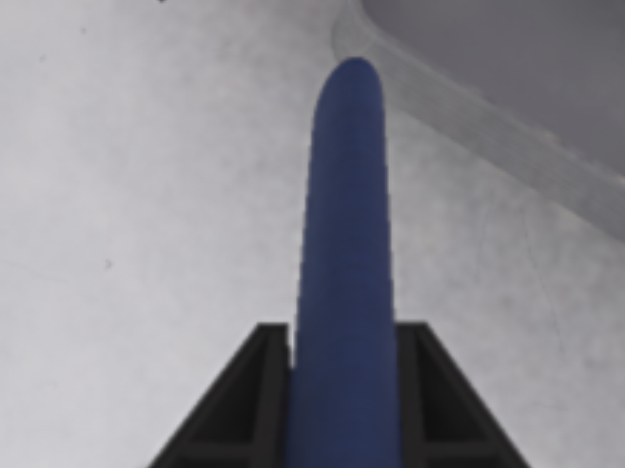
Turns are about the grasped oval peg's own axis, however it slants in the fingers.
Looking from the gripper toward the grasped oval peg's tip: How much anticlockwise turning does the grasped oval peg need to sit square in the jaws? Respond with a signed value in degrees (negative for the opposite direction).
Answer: 9

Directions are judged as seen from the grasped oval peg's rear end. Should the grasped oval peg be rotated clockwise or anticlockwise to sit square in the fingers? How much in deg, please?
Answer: Anticlockwise, 9 degrees

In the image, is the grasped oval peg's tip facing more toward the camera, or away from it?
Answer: Away
